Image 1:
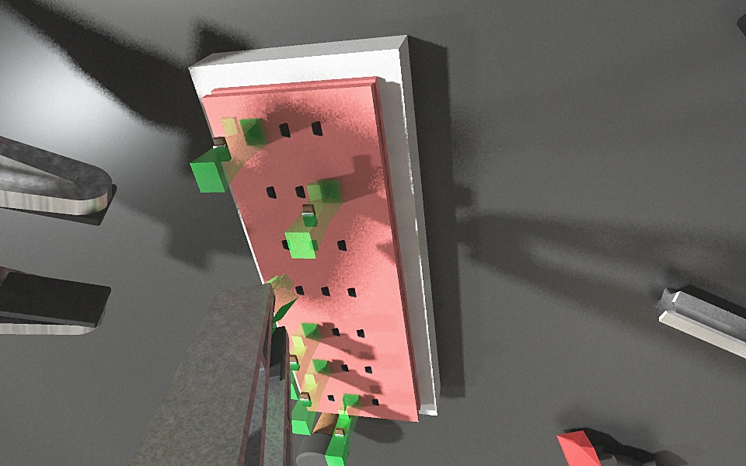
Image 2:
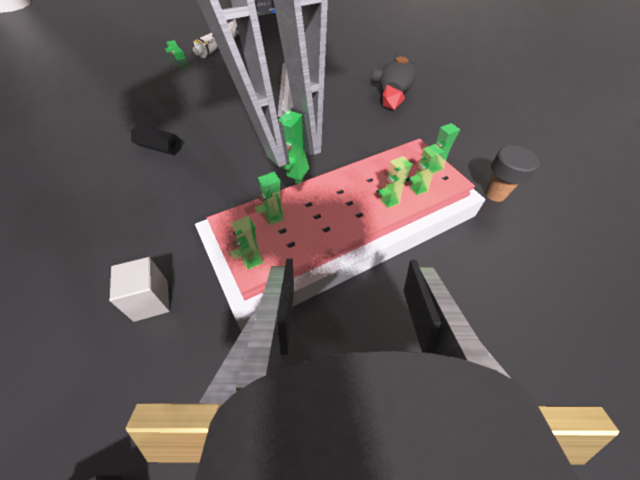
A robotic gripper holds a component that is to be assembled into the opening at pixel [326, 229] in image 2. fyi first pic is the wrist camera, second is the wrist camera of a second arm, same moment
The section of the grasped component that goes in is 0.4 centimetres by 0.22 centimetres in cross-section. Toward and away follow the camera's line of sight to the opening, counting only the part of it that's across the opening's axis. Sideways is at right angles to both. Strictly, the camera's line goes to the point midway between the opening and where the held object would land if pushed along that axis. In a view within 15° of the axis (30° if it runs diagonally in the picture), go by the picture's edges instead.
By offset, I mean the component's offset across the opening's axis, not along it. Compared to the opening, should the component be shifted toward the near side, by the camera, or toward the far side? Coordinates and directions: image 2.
Toward the near side, 7.1 mm.
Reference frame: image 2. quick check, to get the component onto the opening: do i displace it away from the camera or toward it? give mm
toward the camera, 7.1 mm
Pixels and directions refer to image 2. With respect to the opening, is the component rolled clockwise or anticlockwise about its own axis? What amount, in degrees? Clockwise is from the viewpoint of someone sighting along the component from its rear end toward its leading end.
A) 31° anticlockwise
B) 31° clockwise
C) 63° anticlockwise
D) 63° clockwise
A
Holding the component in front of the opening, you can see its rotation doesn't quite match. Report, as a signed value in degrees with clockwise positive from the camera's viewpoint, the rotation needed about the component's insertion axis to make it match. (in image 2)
+31 degrees
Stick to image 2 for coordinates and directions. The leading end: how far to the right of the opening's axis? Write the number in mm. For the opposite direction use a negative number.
-13.3
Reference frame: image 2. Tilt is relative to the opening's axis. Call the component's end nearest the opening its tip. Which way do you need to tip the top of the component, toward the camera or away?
away
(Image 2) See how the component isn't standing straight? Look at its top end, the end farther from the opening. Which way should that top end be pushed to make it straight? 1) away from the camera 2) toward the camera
1
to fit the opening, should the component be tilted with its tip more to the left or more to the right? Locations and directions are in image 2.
left
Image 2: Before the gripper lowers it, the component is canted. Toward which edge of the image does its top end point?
Left
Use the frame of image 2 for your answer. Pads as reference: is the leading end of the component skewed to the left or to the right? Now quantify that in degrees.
Right, 6°
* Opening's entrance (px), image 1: (286, 244)
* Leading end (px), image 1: (287, 279)
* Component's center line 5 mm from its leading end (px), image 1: (280, 290)
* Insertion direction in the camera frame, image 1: [0.20, -0.56, 0.80]
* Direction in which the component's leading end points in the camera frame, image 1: [0.22, -0.48, 0.85]
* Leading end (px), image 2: (299, 180)
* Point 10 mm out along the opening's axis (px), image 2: (327, 217)
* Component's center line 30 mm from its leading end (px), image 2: (290, 126)
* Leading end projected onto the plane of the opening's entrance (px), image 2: (301, 218)
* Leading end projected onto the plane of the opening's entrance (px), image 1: (316, 224)
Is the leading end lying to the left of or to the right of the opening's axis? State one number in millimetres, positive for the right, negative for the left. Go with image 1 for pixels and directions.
5.4
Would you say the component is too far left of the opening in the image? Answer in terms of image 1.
No
